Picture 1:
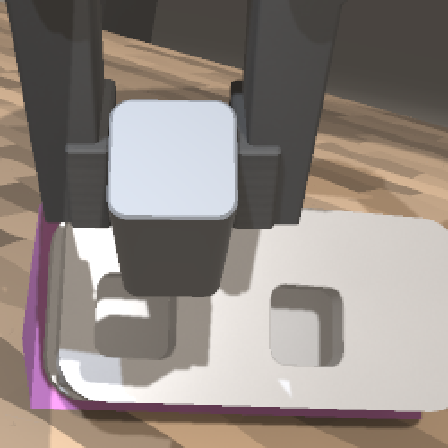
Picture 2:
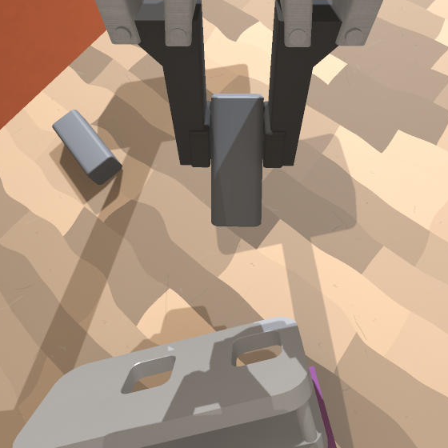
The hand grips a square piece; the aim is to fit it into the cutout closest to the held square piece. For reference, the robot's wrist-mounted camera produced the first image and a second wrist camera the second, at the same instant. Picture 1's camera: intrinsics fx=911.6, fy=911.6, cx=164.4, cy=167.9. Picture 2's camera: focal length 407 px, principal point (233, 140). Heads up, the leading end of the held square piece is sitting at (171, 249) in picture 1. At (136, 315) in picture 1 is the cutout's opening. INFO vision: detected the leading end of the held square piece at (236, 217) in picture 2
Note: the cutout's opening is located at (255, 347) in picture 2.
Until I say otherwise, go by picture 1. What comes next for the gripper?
Swing the square piece's back end 15° to the right and 8° toward the bottom of the picture, pivoting on its tip. Shift the square piece 6.4 mm to the right and 8.0 mm toward the bottom of the picture. Then push it straight in.
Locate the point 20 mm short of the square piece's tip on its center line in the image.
(172, 216)
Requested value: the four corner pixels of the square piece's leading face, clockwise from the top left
(127, 205), (217, 206), (218, 295), (124, 294)
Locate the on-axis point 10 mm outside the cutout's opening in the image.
(146, 312)
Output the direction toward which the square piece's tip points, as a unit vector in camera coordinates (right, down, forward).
[0.00, 0.36, 0.93]
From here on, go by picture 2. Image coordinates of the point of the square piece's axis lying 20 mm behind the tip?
(236, 166)
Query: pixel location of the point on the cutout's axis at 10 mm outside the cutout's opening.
(249, 323)
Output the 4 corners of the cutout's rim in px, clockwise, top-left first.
(232, 339), (278, 328), (282, 355), (231, 368)
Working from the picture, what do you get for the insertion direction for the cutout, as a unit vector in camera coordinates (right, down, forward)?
[0.26, 0.96, 0.04]
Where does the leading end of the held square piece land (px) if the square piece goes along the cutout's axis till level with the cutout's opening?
(273, 354)
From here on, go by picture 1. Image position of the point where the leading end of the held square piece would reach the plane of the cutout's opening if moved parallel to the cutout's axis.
(111, 282)
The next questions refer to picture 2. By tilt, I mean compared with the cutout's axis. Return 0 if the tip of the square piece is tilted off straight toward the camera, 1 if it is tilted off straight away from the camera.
1
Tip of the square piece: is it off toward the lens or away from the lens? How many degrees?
Away from the lens, 9°
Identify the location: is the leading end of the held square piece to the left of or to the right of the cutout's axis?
Right
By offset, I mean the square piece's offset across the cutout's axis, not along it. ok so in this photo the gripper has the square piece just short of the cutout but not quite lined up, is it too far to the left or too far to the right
too far to the right
